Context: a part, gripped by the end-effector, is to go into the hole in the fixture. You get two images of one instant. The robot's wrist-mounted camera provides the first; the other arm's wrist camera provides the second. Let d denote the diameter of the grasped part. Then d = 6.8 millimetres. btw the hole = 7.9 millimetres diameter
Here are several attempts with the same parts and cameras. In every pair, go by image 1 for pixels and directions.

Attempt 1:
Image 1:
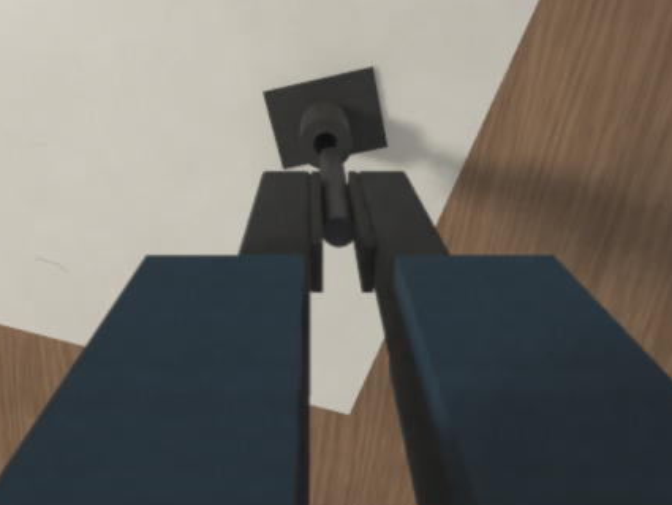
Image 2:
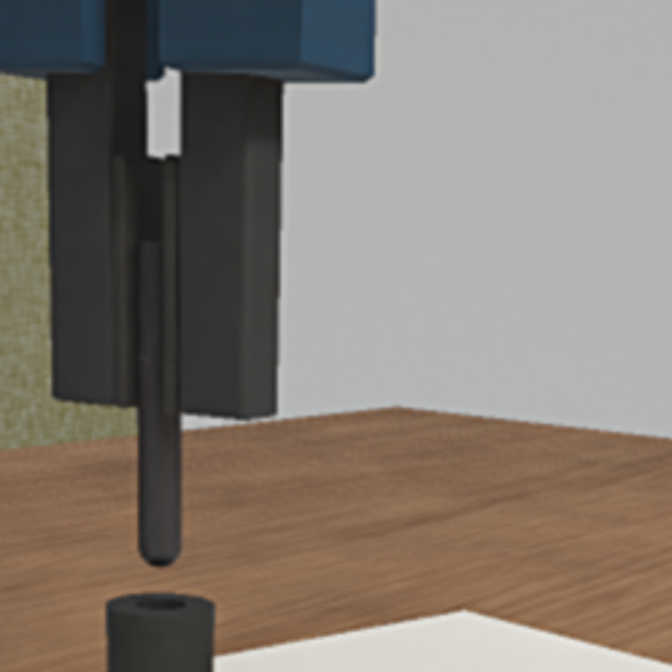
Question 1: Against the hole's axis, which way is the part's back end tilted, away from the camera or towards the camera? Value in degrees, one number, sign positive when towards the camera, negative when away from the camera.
0.0
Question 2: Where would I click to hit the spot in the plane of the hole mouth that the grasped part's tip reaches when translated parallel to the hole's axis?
(329, 149)
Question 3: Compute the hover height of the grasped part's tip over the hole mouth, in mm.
5.4 mm

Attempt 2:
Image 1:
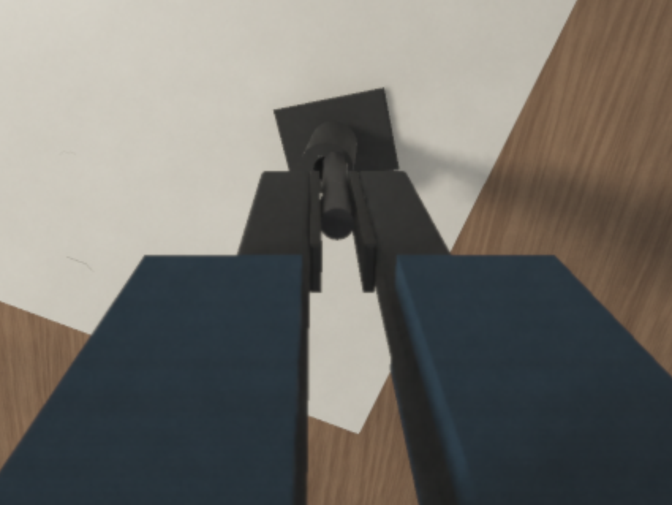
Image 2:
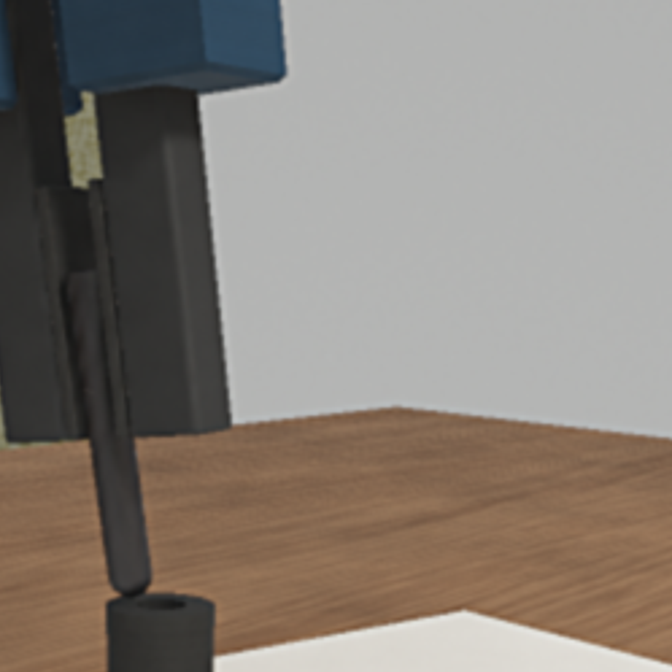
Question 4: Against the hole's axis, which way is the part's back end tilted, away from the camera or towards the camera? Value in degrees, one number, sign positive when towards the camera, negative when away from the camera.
5.7
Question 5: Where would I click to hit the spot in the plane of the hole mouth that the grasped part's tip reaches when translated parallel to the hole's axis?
(335, 158)
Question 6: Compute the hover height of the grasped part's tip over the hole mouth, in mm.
1.5 mm

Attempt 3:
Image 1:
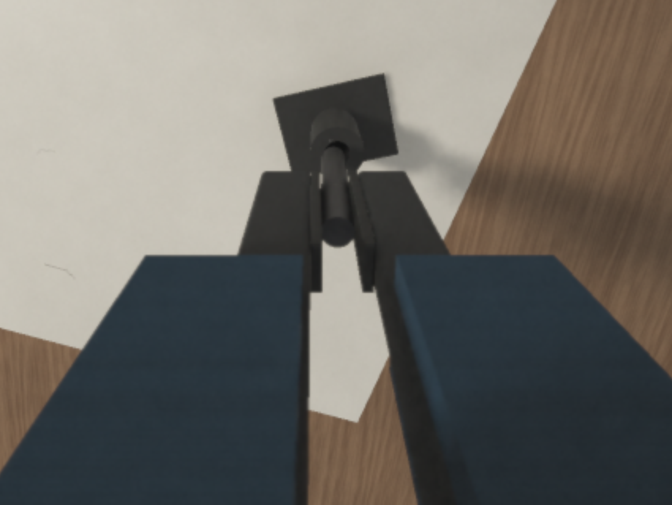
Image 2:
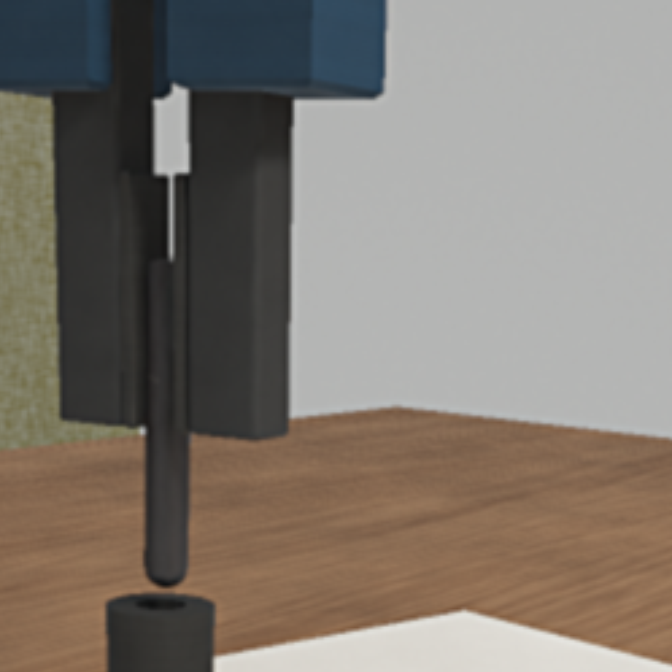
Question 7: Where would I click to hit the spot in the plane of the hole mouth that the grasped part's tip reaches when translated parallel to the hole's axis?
(332, 151)
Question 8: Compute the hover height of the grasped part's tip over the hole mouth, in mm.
2.9 mm

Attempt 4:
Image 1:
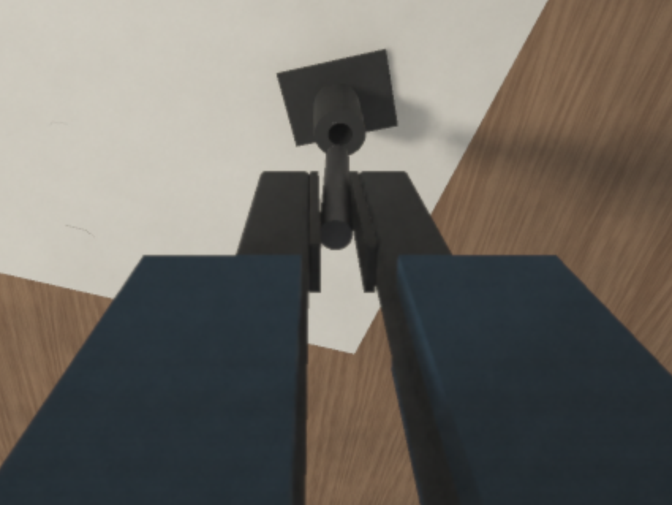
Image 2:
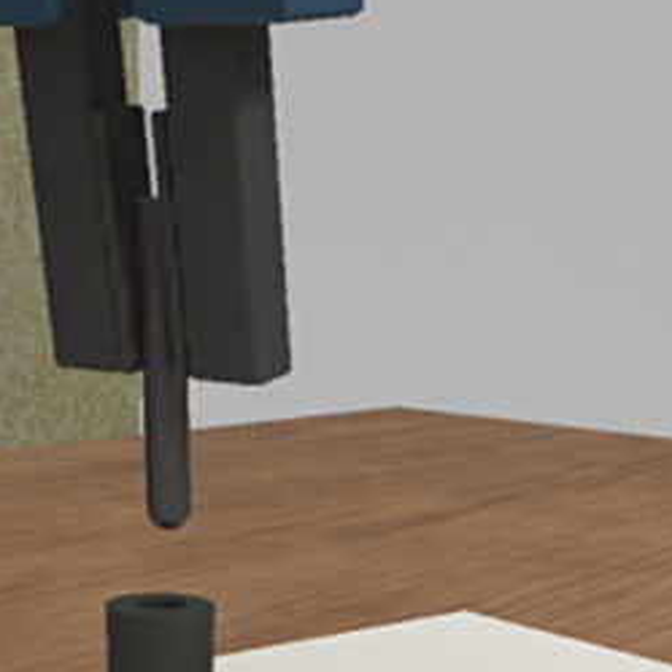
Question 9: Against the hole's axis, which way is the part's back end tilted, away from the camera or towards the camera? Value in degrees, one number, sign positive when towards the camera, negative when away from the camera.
8.3
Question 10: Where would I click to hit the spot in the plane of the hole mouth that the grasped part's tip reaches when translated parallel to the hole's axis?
(335, 135)
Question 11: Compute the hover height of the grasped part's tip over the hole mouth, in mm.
11.9 mm
